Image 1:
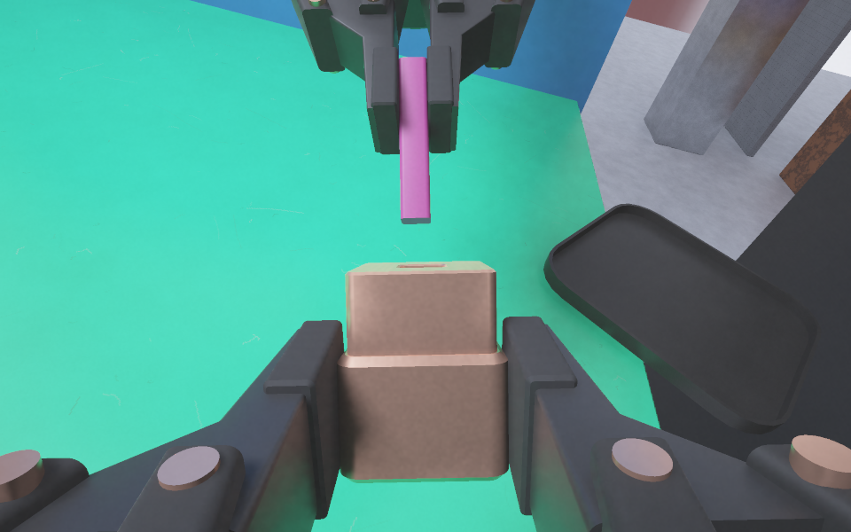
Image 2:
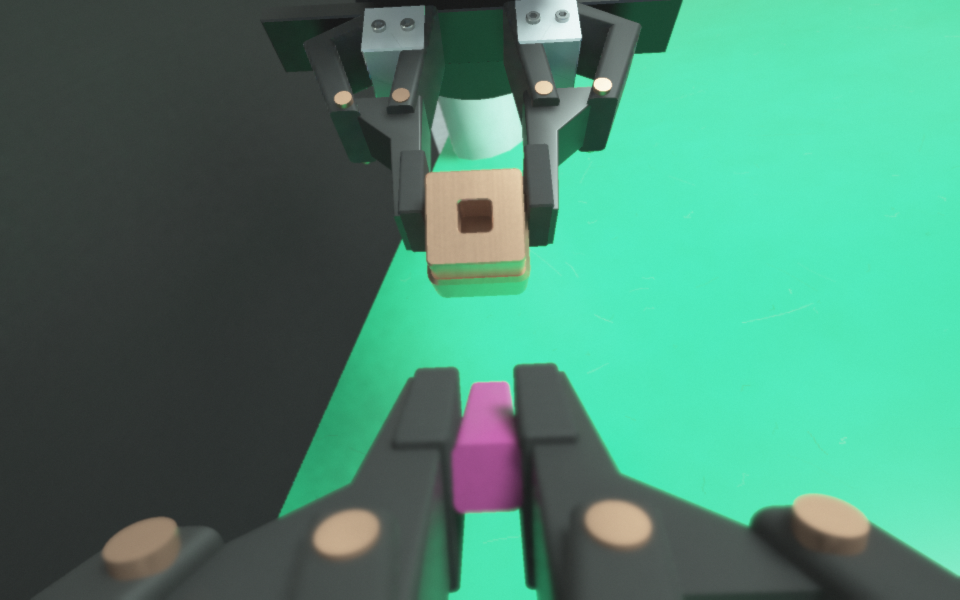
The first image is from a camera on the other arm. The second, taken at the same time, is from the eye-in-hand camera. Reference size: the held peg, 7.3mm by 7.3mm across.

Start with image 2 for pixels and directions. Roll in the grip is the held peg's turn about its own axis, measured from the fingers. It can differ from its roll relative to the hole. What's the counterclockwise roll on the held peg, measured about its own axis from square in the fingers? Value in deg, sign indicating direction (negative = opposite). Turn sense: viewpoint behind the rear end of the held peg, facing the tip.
0
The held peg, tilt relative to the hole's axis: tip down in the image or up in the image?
Up
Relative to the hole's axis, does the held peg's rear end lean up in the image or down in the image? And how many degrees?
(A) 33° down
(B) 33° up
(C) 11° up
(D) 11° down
D
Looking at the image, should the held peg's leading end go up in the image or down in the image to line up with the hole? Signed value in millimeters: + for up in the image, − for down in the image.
39.3
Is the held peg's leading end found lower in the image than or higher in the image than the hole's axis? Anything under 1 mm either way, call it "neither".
Lower
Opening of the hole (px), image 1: [421, 265]
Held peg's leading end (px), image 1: [416, 221]
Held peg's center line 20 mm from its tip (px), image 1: [414, 143]
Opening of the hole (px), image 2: [474, 215]
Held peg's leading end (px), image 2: [490, 401]
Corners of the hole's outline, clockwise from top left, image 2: [456, 200], [491, 198], [492, 231], [457, 233]
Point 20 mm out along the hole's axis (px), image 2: [468, 178]
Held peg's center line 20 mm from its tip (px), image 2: [489, 428]
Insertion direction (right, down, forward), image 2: [0.03, 0.20, 0.98]
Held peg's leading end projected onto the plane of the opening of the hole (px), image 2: [491, 400]
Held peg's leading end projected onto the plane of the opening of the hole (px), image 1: [416, 254]
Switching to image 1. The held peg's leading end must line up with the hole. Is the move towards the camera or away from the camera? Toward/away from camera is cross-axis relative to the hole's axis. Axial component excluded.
Towards
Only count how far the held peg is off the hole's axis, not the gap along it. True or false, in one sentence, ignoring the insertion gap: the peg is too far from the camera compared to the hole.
True, it is too far from the camera.
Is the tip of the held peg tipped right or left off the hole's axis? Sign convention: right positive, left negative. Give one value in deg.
0
